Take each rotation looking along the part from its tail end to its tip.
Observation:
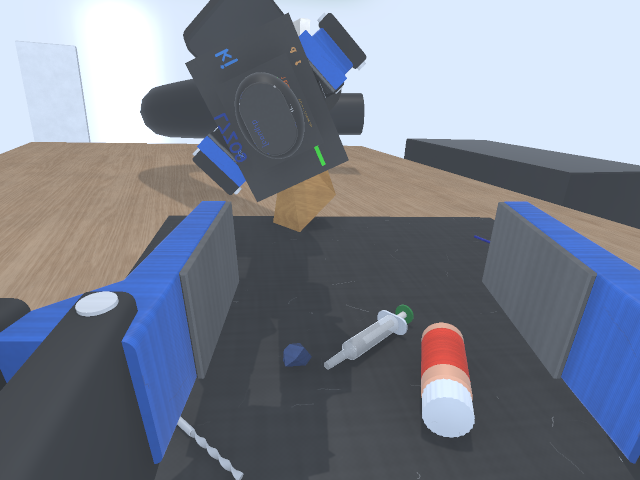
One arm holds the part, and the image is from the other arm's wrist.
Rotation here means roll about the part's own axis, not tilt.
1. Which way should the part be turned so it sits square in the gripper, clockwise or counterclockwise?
clockwise
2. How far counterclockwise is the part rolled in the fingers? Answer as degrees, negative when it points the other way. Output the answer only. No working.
20
